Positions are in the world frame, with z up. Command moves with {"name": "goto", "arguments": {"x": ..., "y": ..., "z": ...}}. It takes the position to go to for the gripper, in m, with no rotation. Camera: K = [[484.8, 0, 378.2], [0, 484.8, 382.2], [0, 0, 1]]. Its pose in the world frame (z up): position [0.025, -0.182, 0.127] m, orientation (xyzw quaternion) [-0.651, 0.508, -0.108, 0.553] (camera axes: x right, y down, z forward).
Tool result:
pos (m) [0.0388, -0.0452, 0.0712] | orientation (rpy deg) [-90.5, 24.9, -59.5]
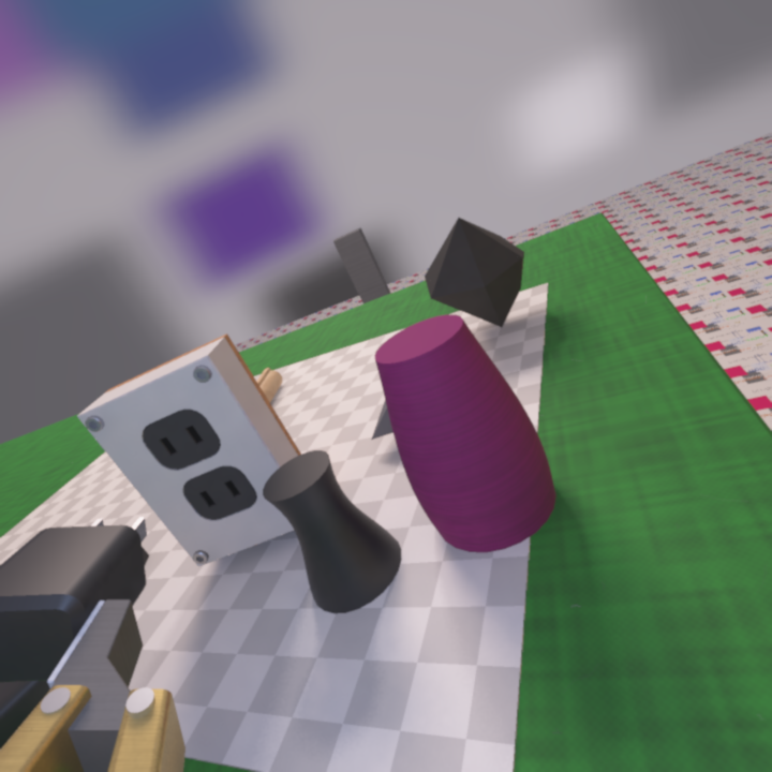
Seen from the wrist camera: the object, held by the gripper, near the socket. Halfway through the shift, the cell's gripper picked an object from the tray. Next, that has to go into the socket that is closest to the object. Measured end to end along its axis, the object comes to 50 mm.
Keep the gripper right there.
{"name": "goto", "arguments": {"x": 0.0388, "y": -0.0452, "z": 0.0712}}
